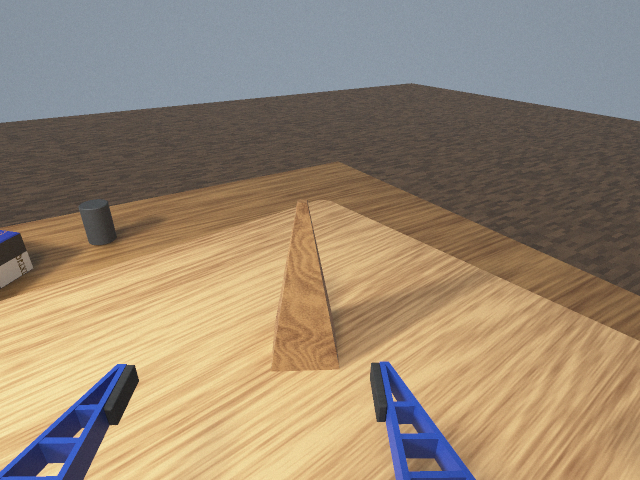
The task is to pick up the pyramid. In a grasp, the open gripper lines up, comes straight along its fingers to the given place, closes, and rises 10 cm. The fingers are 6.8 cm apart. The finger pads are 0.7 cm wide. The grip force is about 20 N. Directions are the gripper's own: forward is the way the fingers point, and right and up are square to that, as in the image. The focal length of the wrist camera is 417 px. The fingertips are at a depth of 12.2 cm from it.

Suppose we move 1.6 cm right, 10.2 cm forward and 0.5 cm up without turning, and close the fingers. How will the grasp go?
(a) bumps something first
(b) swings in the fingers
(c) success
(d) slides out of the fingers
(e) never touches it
c

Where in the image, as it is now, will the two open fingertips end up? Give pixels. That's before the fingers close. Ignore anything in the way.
(242, 212) and (377, 212)

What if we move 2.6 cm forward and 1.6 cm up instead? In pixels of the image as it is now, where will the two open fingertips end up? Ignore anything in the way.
(157, 277) and (363, 276)

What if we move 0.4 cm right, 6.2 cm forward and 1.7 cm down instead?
(207, 294) and (360, 293)
